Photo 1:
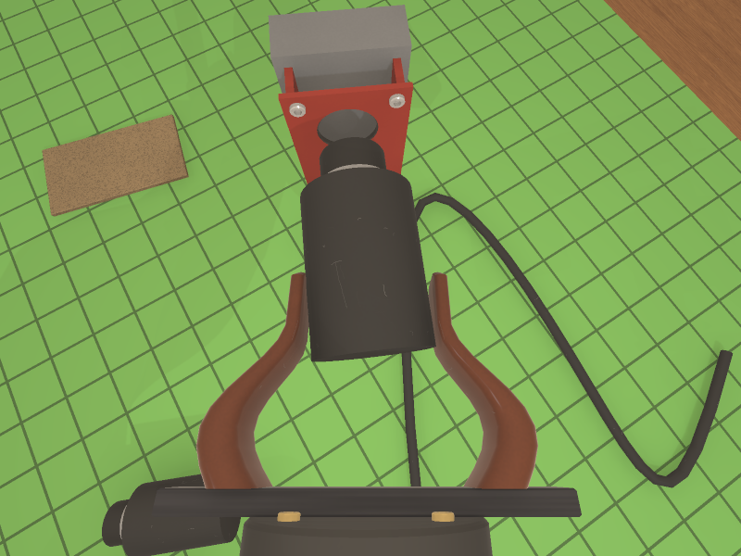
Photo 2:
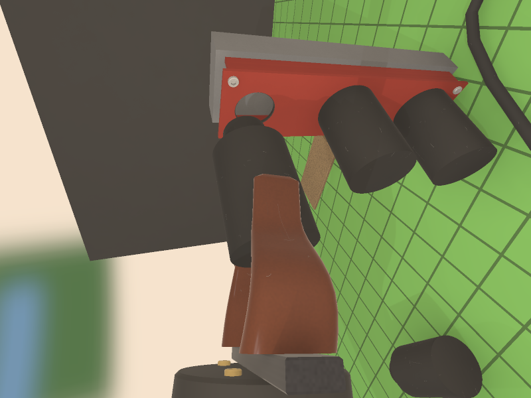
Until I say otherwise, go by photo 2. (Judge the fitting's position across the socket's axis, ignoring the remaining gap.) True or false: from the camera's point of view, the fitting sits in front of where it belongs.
True
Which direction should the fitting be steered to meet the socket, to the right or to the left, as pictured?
It should be steered to the right.
